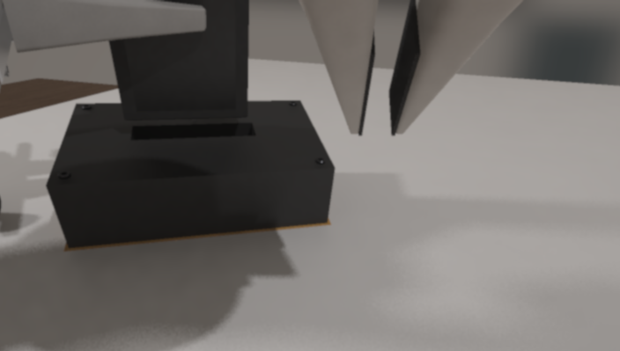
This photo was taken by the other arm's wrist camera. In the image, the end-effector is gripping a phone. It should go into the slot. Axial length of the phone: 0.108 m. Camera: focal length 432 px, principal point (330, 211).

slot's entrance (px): (195, 130)
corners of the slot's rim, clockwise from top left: (132, 125), (252, 122), (256, 135), (130, 140)
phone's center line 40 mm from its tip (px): (180, 25)
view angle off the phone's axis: 60°
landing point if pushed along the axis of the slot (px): (189, 130)

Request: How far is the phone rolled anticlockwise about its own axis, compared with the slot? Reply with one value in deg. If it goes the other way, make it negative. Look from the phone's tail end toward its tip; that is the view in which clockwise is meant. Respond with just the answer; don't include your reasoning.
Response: 1

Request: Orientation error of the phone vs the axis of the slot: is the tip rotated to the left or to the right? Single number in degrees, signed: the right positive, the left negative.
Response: -1

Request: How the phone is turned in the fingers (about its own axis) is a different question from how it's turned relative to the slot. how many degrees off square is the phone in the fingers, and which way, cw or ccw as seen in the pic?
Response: 8° cw

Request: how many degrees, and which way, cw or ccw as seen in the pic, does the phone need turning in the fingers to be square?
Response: 8° ccw

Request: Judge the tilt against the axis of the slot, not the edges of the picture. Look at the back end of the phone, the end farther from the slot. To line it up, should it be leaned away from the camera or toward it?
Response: Away

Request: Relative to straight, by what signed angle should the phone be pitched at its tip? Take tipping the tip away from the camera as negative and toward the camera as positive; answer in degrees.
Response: +3°
